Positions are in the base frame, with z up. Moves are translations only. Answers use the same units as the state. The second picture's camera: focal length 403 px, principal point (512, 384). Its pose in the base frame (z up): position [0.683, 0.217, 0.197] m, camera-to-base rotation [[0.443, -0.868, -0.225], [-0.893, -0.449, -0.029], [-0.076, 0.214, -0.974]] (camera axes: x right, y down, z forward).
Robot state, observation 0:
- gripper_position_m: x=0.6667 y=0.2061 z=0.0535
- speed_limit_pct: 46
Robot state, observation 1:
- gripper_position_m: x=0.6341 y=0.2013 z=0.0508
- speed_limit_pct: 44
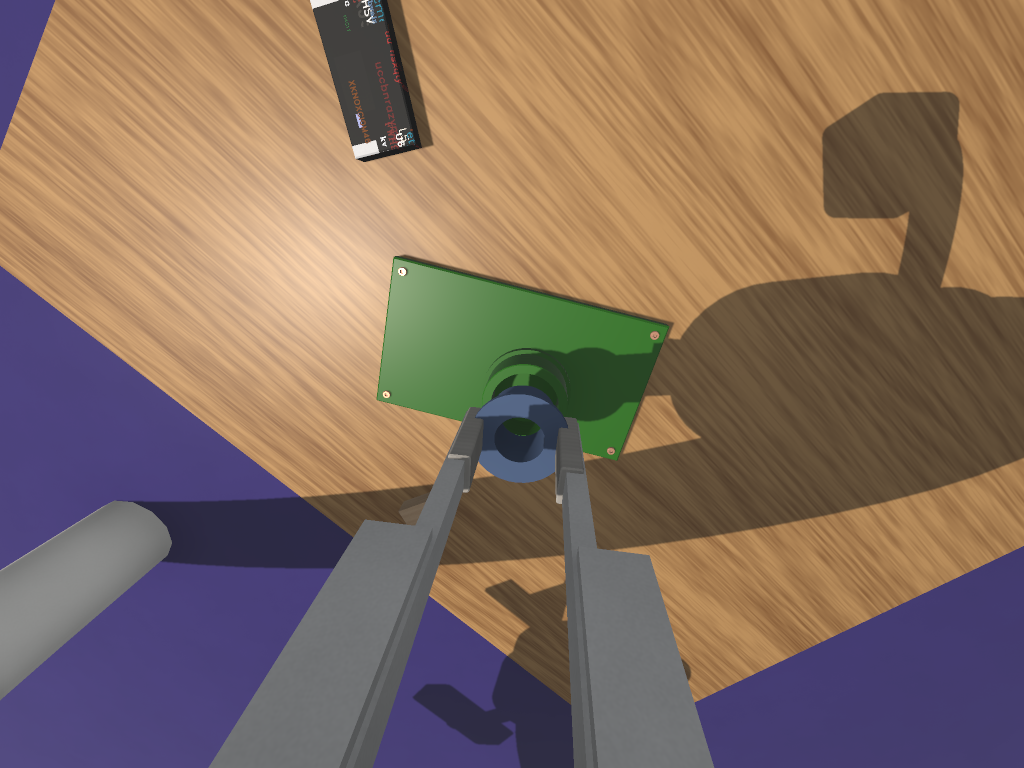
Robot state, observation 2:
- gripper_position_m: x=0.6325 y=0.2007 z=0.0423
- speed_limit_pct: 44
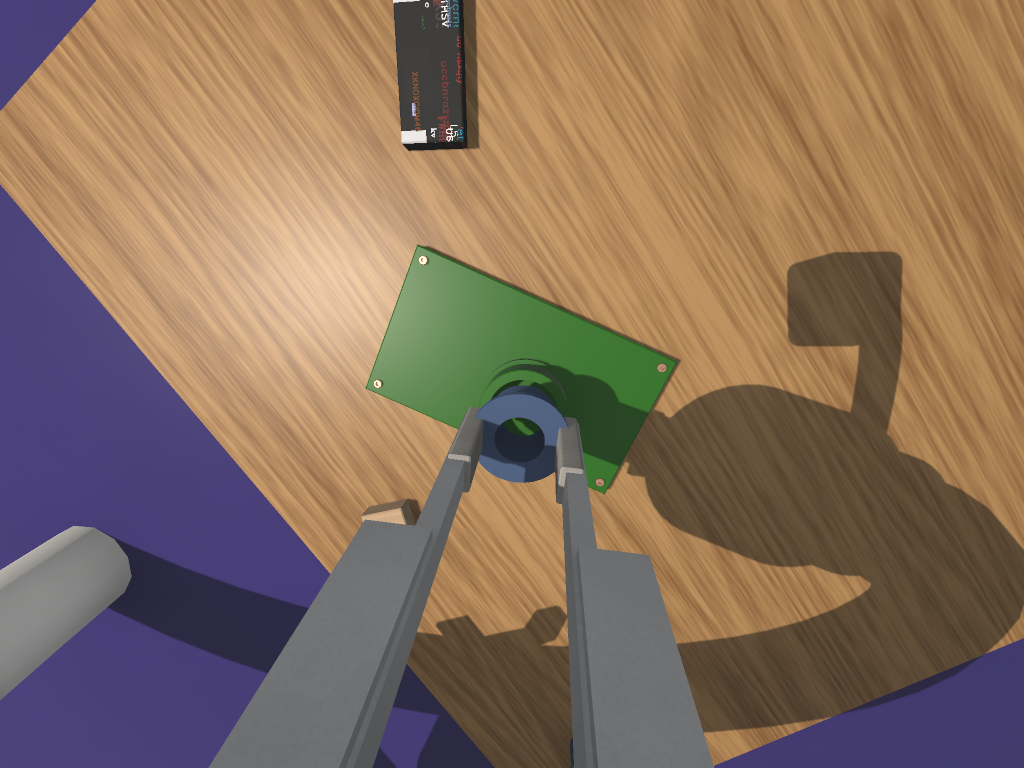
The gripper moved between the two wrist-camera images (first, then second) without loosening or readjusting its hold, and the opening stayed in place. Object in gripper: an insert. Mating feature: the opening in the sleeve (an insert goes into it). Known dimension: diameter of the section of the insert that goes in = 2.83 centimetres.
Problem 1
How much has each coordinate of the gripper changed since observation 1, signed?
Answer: x=-0.0016 y=-0.0006 z=-0.0085
